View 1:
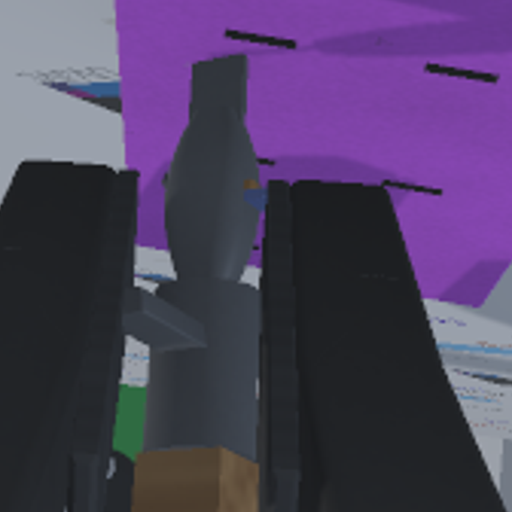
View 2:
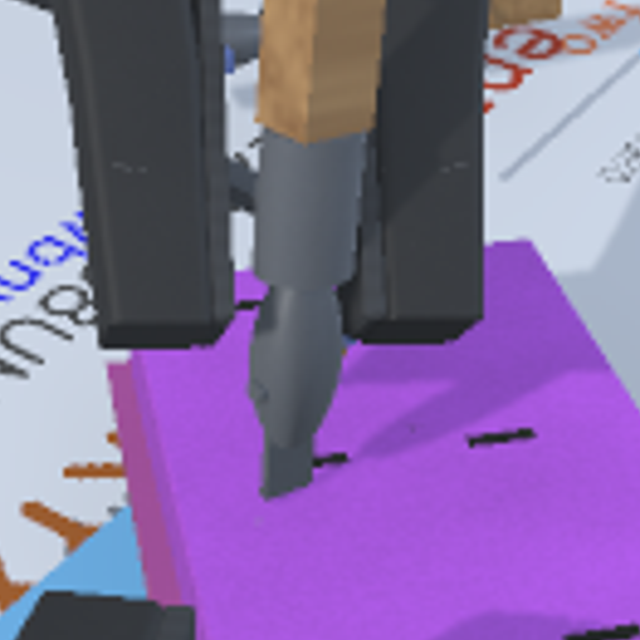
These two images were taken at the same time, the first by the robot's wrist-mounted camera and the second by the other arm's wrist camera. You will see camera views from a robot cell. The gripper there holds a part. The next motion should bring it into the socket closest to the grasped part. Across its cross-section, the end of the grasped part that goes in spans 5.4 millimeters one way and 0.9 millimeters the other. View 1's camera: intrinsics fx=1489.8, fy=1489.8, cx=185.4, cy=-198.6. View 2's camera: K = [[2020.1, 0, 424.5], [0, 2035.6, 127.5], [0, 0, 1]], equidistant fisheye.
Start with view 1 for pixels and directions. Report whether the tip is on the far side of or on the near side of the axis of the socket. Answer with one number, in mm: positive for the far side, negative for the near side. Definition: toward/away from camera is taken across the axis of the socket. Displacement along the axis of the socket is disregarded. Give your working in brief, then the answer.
View 1: tip at [220, 59], socket at [260, 39]
View 2: tip at [285, 491], socket at [313, 461]
Let g be the gap along the axis, d the offset away from view 1's camera, and s the offset to the right in view 1
s ≈ -3.2 mm
In view 1 it looks 2.4 mm out along the axis: 0.91 g + 0.41 d + 0.01 s = 2.4
In view 2 it looks -2.5 mm out along the axis: 0.84 g - 0.54 d + 0.08 s = -2.5
Solving: g = 0.5 mm, d = 4.9 mm
=> 4.9
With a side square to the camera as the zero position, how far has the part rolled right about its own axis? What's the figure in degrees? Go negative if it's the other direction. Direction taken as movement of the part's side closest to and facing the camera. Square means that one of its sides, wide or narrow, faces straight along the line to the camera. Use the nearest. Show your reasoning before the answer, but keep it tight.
Across its tip, its midline runs from [194, 64] to [246, 54]
Square to the camera, that would run from [190, 57] to [249, 61]
So it's rolled about 31° left
=> -31
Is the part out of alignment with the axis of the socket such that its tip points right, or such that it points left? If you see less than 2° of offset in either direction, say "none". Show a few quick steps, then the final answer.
Tip at [220, 59]
30 mm back along its center line: [201, 405]
If it were straight, that would be at [158, 404]
The difference has a component of 41.9 px right
At about 12.62 px/mm, that's 41.9 / 12.62 = 3.3 mm
Its rear end leans asin(3.3 / 30) = 6° that way, so its tip points left
=> left
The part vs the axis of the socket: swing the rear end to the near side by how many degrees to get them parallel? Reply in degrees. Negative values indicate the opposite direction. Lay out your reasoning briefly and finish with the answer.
If it were straight, the part would be seen about 67° from end-on
It's seen about 64° from end-on
Its rear end leans 67 - 64 = 3° to the near side, so its tip points to the far side
=> -3
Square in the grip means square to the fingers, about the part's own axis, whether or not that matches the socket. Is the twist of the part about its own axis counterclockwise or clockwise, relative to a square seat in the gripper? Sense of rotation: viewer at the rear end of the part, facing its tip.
counterclockwise
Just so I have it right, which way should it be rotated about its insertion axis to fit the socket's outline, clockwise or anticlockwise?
Clockwise
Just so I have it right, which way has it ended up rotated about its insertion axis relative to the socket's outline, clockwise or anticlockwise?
Anticlockwise
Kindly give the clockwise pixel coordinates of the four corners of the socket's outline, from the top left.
[226, 29], [295, 41], [294, 48], [225, 37]
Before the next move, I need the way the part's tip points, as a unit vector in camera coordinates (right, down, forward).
[0.06, -0.81, 0.58]
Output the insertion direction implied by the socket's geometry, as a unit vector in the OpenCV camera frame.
[0.18, -0.83, 0.53]
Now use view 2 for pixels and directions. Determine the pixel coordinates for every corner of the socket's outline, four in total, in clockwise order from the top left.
[278, 461], [344, 453], [347, 462], [281, 470]
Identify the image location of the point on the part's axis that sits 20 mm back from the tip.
[301, 282]
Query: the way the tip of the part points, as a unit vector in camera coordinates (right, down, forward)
[-0.10, 0.94, 0.32]
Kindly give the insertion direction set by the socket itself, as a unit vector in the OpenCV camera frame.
[0.00, 0.92, 0.40]
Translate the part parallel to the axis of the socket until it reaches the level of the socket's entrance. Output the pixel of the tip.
[285, 495]
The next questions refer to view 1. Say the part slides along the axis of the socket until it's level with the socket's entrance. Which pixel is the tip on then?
[221, 54]
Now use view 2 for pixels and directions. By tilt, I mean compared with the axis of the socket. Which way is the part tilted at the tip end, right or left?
Left
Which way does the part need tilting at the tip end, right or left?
Right
